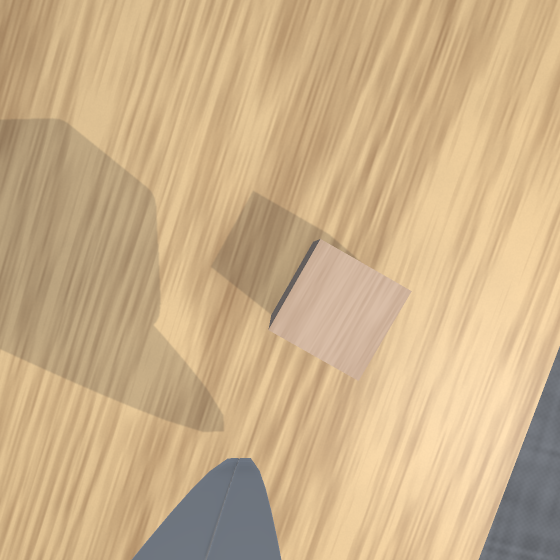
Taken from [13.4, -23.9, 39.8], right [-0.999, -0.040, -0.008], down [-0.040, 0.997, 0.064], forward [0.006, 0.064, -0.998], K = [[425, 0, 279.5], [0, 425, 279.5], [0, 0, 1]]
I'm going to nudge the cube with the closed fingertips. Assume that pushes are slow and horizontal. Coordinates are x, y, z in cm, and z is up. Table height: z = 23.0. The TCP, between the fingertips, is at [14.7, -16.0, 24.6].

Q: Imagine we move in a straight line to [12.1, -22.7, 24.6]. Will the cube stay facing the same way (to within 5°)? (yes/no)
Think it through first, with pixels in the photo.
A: The push goes from [239, 465] to [317, 289].
In the photo, it goes mostly up.
The center of mass is at [333, 304].
The push's line passes left of the center of mass.
Pushing up, left of the center of mass, turns it clockwise.
Answer: no
